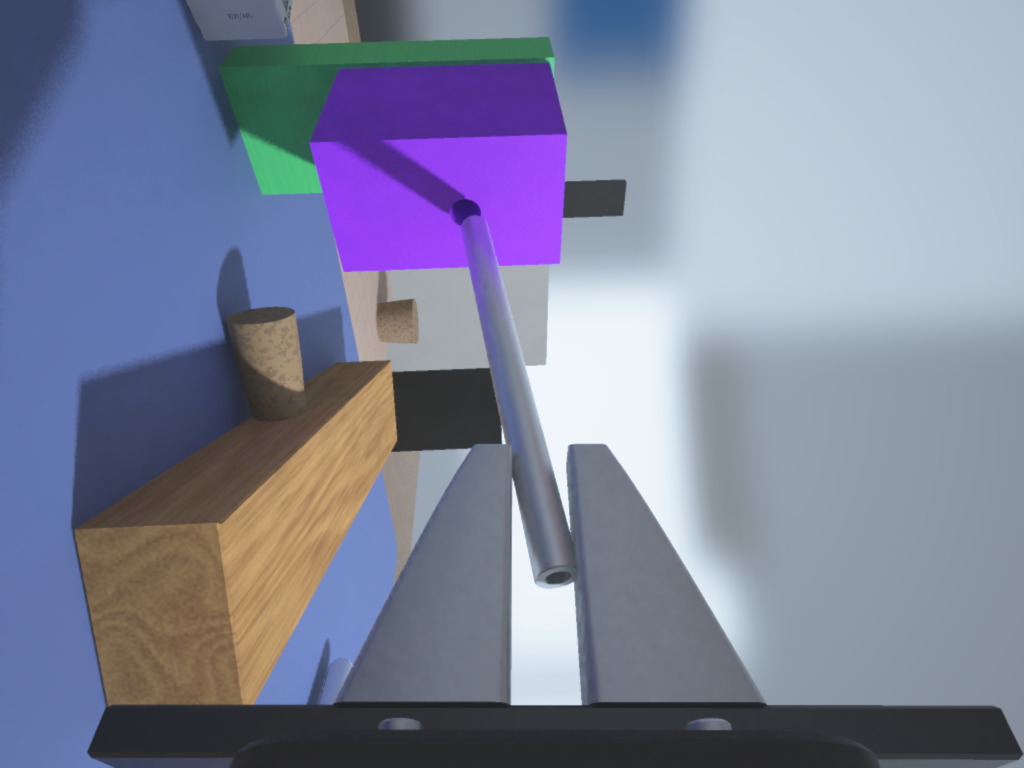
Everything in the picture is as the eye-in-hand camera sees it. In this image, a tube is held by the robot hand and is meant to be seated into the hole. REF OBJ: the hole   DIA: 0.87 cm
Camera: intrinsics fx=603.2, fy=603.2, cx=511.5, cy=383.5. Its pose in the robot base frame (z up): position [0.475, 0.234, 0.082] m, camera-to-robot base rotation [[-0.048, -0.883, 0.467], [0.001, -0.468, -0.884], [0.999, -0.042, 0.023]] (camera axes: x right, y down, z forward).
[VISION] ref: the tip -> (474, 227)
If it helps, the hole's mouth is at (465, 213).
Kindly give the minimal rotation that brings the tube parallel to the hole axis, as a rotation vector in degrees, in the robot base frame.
[-2, -7, 1]
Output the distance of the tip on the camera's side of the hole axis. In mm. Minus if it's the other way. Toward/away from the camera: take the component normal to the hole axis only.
0
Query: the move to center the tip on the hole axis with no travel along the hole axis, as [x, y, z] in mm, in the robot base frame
[0.1, 0.5, -2.4]
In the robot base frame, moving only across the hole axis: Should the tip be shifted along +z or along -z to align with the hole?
-z
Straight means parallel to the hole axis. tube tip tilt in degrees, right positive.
-7
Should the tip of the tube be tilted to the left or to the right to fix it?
The tip should be tilted to the right.
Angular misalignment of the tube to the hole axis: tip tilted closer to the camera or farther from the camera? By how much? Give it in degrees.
farther, 2 degrees
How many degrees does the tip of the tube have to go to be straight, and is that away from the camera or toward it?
2°, toward the camera
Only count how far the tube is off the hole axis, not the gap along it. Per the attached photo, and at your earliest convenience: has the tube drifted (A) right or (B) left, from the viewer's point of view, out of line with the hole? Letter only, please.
A
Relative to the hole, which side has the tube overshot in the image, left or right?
Right
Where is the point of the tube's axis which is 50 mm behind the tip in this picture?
(503, 349)
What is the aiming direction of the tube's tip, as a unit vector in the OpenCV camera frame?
[-0.17, -0.71, 0.69]
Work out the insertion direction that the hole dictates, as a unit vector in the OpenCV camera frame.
[-0.05, -0.73, 0.68]
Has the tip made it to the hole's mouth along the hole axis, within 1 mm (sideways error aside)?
no
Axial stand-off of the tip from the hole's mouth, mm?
7 mm
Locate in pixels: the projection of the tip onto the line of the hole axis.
(465, 226)
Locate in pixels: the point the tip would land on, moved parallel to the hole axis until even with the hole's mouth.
(474, 214)
